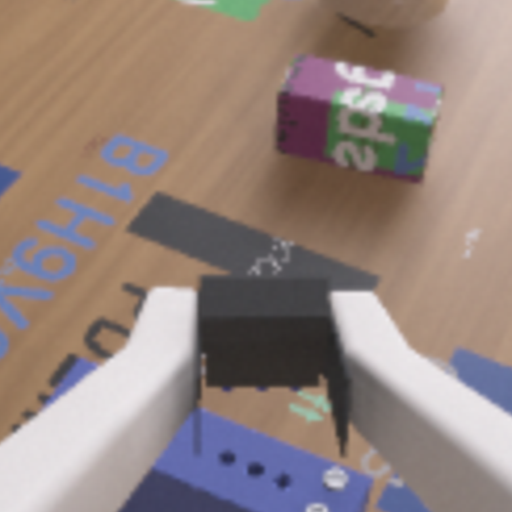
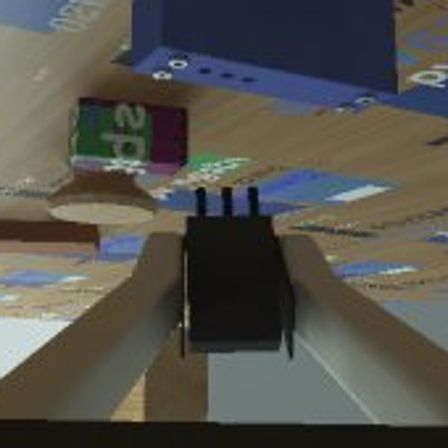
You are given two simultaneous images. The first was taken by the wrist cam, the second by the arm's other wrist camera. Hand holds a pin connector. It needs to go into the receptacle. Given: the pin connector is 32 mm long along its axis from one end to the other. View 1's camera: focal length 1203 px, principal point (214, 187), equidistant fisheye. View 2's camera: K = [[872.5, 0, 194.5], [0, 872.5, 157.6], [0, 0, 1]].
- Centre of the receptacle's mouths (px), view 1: (254, 469)
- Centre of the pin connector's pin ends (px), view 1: (261, 386)
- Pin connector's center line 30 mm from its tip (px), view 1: (264, 302)
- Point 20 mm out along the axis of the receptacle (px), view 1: (260, 399)
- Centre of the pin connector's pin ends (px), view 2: (226, 189)
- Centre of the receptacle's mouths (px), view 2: (227, 75)
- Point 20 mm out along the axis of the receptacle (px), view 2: (226, 171)
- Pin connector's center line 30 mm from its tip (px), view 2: (234, 337)
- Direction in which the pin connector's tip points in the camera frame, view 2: [-0.03, -0.86, 0.51]
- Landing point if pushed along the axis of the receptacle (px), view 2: (227, 75)
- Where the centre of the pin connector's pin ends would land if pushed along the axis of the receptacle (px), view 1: (254, 470)

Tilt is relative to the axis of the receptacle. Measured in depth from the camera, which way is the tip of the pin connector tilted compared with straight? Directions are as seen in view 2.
Away from the camera

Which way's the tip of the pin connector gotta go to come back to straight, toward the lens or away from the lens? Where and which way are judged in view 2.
Toward

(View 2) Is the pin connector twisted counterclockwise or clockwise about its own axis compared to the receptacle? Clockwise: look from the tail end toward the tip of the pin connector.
Counterclockwise

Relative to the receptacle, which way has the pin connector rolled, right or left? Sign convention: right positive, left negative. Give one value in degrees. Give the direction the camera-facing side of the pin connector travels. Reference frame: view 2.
-26

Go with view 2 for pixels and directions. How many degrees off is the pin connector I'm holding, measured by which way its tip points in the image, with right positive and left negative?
-3°

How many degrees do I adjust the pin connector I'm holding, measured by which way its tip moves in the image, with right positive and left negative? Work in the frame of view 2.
3°

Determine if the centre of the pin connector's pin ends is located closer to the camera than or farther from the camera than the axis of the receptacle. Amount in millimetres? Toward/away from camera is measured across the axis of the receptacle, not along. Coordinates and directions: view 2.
Closer, 0.1 mm

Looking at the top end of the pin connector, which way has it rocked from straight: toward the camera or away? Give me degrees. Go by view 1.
Toward the camera, 16°

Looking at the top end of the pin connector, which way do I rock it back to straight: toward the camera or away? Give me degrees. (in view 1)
Away from the camera, 16°
